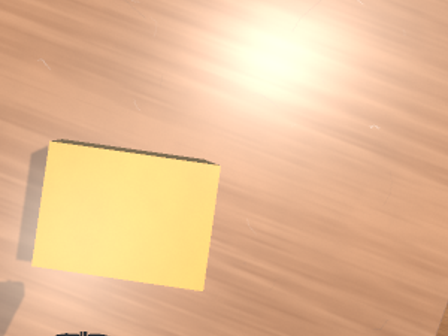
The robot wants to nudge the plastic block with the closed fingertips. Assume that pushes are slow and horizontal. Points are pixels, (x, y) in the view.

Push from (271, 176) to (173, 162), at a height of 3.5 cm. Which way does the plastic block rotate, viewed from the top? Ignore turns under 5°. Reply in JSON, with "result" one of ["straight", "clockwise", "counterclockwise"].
{"result": "counterclockwise"}
